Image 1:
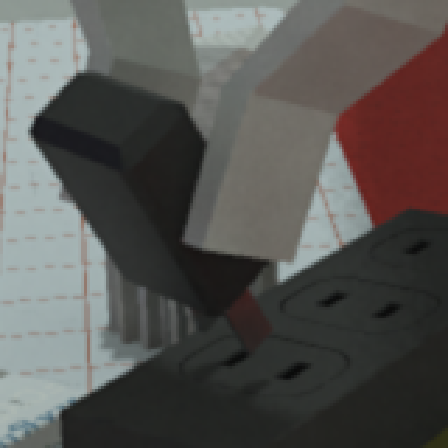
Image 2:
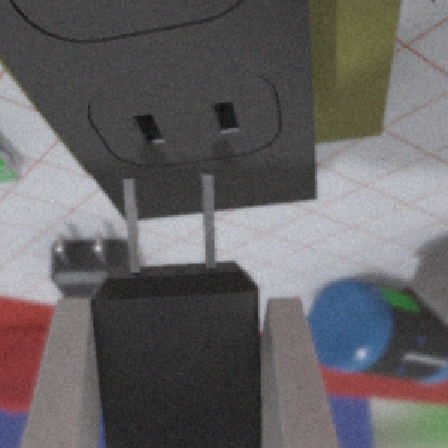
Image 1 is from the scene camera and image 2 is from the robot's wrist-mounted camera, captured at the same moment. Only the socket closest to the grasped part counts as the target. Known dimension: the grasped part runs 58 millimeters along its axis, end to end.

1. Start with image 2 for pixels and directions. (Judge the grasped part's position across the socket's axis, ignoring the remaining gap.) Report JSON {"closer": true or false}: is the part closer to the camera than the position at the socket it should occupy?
{"closer": false}
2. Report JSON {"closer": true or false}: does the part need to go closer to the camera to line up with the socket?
{"closer": true}
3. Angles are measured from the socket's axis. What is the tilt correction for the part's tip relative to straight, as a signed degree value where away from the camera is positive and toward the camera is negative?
+31°
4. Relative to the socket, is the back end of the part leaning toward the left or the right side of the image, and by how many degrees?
Toward the right side, 2 degrees
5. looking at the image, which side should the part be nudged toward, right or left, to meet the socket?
right
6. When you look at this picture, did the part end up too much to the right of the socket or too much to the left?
left
